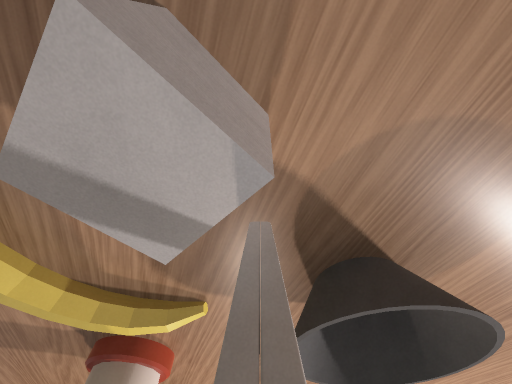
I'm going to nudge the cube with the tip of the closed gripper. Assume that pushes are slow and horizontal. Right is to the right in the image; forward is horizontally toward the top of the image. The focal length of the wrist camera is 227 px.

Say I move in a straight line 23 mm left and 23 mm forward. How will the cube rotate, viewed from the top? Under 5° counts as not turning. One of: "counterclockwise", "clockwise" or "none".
none
